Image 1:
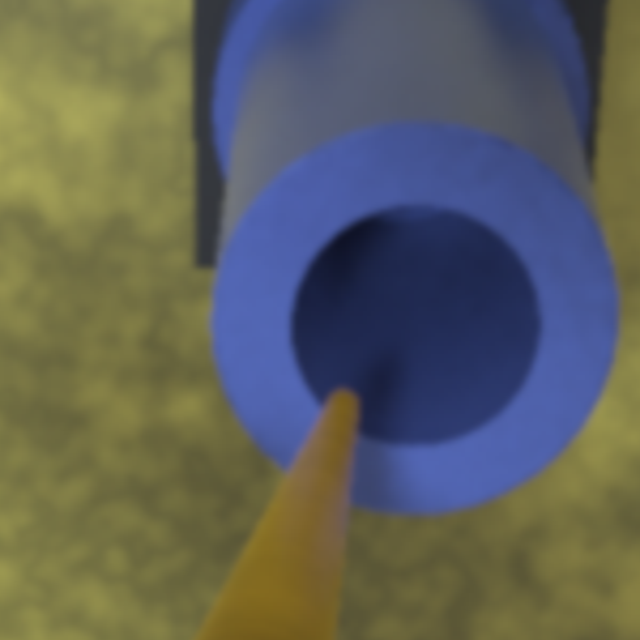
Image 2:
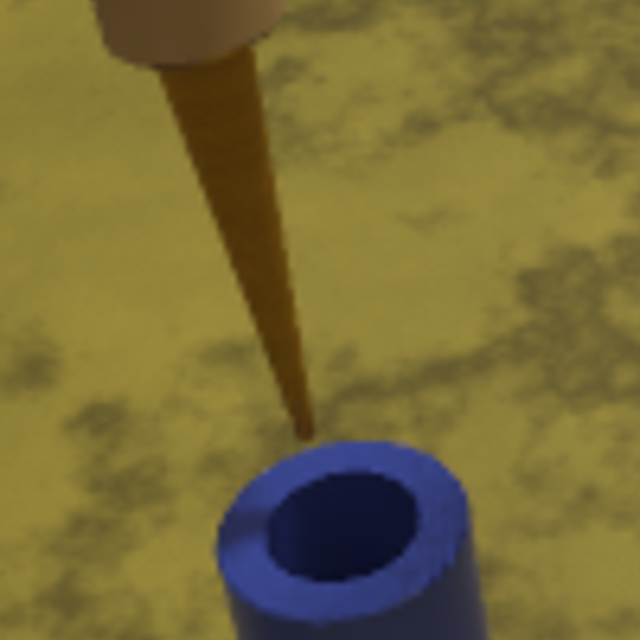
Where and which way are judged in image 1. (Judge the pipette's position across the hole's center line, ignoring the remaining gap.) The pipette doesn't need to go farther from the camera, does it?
No, it doesn't.
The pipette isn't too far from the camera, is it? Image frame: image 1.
Yes, it is.
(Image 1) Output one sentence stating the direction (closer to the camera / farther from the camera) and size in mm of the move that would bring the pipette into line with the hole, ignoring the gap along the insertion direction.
Move it 1.4 mm closer to the camera.
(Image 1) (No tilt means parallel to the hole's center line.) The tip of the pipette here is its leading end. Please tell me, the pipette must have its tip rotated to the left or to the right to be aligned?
To the left.
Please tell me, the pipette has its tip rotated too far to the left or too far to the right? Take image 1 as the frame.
Too far to the right.
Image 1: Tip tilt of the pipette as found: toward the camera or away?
As found, the tip is tilted 2.1° toward the camera.
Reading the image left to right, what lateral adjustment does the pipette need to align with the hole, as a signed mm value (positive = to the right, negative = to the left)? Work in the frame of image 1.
+5.0 mm
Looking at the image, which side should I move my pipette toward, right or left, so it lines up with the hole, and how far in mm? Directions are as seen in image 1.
Right, 5.0 mm
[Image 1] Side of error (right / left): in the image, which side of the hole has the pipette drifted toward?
Left
